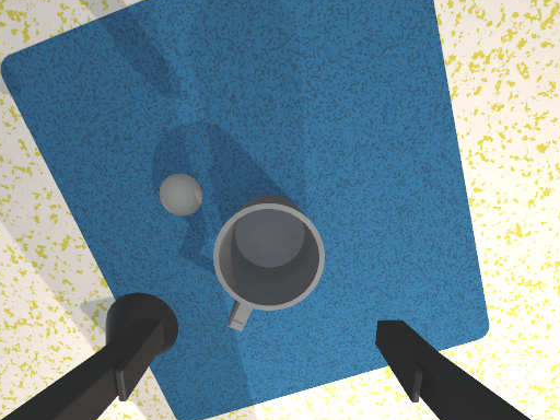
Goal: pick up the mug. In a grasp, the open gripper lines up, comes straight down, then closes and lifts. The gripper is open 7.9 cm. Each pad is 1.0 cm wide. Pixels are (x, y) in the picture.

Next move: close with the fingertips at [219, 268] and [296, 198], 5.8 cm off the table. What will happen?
It's held firmly, and lifts cleanly.
